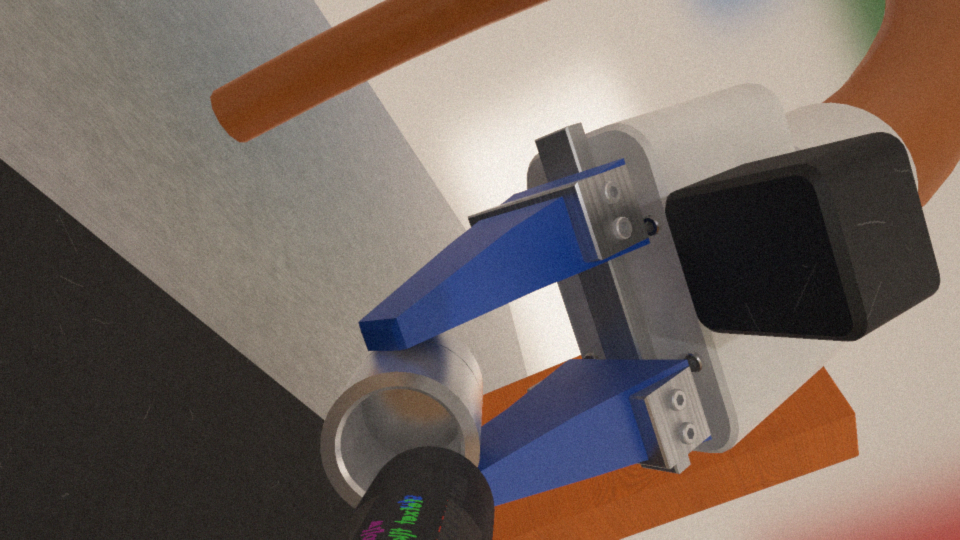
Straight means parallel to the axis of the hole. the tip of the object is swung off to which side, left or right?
right
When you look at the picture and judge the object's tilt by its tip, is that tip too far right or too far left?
The tip is too far right.
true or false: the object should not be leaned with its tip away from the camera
true
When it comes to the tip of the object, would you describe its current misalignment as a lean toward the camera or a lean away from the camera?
Away
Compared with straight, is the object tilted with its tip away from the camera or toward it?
It's tilted with its tip away from the camera.
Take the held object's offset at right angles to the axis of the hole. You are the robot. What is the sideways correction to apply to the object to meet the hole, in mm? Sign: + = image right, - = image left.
-7.1 mm
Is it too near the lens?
Yes
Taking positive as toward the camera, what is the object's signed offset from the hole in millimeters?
+2.4 mm
